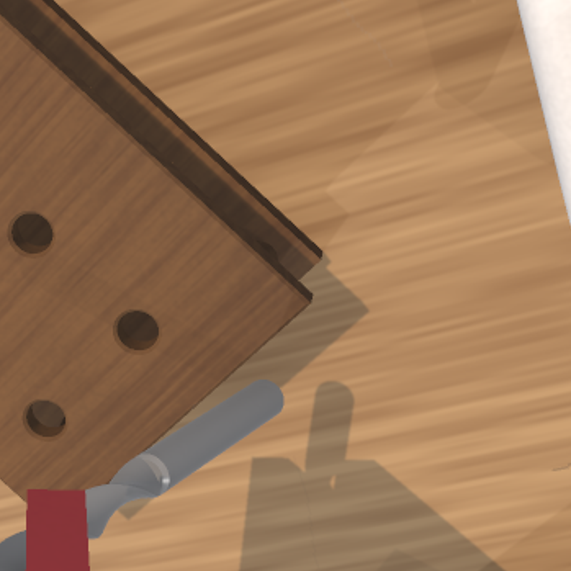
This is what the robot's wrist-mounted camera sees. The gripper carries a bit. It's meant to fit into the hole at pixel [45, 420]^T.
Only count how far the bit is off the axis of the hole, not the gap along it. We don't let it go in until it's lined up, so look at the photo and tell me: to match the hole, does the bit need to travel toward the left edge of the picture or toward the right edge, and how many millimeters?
Toward the left edge, 24 mm
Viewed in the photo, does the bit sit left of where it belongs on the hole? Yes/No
No
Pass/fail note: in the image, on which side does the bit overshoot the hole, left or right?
Right
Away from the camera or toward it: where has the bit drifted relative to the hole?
Toward it
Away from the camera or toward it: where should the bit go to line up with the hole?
Away from it
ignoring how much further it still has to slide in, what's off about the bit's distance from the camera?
it's too close
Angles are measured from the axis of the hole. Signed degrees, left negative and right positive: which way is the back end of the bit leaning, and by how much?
-19°
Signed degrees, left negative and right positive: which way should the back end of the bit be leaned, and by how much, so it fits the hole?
+19°
